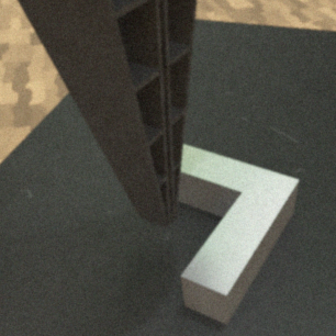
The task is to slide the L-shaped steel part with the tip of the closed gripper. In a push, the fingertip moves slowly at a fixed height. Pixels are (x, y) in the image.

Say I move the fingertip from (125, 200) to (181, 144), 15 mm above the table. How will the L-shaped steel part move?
It slides, and turns clockwise by about 30° (seen from above).
